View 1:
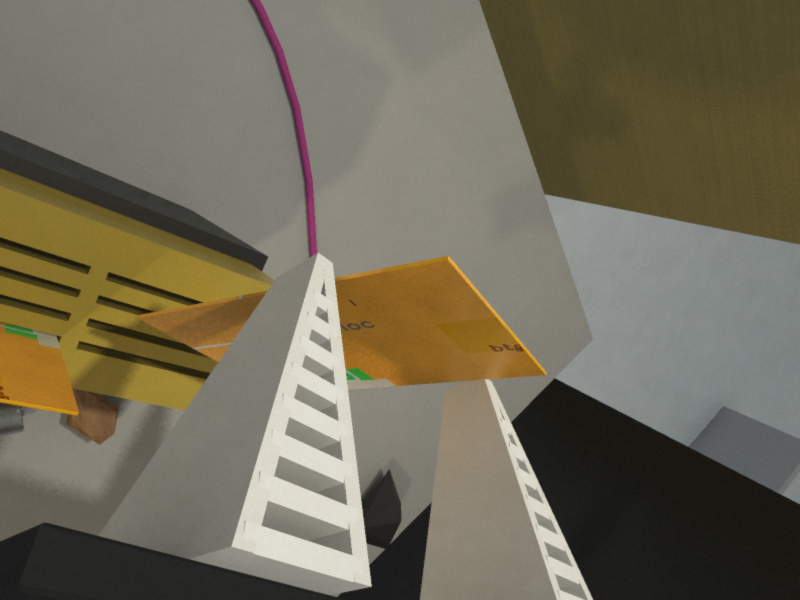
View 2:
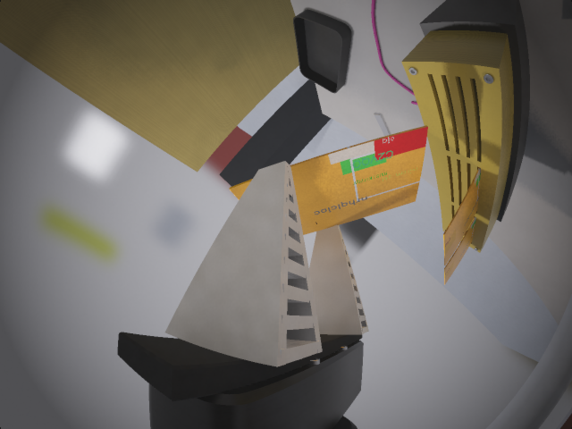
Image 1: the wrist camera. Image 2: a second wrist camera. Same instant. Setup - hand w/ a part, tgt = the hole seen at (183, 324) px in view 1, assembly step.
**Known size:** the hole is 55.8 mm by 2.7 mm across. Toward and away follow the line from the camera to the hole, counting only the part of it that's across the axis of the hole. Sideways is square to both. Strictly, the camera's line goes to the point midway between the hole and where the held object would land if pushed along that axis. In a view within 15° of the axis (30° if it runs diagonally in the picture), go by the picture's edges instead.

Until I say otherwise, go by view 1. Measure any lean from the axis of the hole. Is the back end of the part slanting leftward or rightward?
It slants rightward.

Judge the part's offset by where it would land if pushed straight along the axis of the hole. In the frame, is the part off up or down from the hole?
up

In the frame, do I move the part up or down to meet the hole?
down

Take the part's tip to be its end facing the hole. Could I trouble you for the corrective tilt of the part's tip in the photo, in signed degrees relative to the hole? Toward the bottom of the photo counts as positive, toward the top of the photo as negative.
-17°

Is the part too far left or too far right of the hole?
left

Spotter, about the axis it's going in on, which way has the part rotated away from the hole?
Clockwise
